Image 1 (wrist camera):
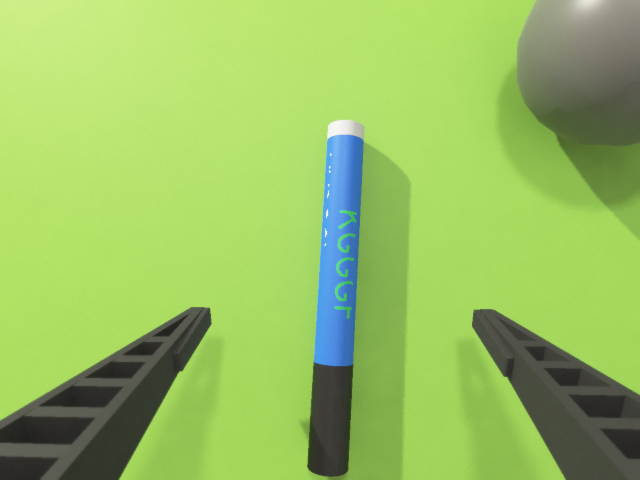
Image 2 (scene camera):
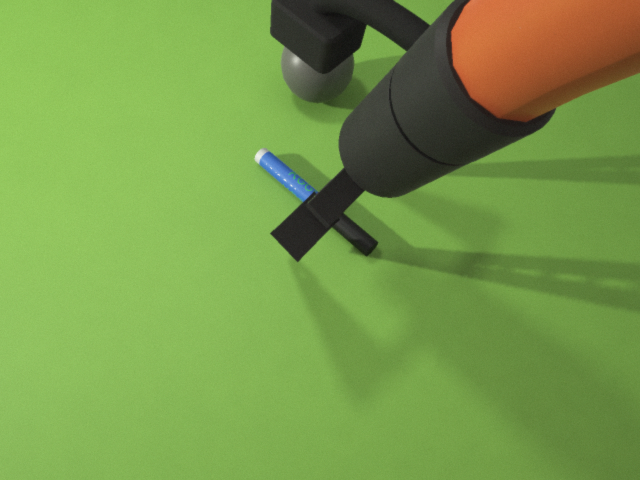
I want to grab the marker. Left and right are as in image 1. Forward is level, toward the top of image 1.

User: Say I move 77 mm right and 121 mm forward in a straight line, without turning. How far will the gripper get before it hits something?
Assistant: About 75 mm
